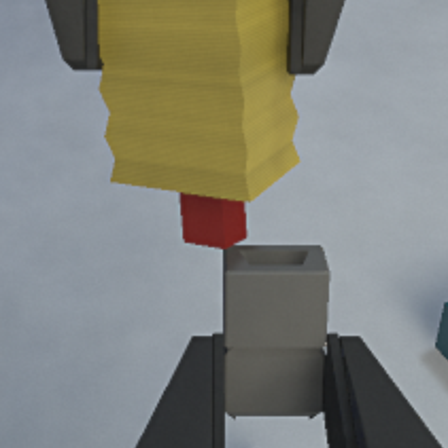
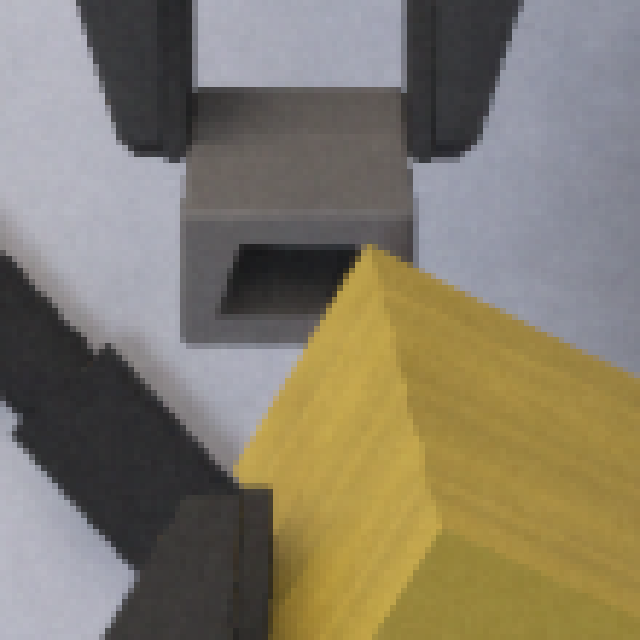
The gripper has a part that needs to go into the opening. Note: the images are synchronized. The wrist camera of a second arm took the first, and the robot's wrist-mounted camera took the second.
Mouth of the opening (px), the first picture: (275, 257)
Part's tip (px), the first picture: (211, 240)
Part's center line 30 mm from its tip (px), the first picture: (195, 34)
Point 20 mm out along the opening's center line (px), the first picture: (278, 120)
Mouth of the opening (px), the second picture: (298, 281)
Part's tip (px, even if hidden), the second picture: (442, 359)
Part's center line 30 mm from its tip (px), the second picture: (516, 618)
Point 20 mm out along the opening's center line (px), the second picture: (296, 437)
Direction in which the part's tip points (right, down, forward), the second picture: [-0.09, -0.31, 0.95]
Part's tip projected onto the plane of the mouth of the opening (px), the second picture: (441, 356)
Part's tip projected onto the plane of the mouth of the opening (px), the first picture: (211, 243)
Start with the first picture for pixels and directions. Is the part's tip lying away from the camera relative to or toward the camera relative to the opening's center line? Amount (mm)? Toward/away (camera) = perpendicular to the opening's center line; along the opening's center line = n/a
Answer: Away, 5 mm
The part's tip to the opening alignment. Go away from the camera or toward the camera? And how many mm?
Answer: Toward, 5 mm
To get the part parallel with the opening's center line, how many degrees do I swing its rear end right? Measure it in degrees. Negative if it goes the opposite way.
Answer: 4.1
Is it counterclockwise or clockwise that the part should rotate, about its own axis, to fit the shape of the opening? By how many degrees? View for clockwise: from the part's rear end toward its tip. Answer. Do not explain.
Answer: Counterclockwise, 29.1°
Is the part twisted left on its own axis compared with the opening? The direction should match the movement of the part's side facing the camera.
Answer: Yes
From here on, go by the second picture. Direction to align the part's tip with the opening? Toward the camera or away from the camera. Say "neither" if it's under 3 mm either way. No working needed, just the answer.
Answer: Toward
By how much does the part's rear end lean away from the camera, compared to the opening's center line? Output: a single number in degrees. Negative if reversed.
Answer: -0.5
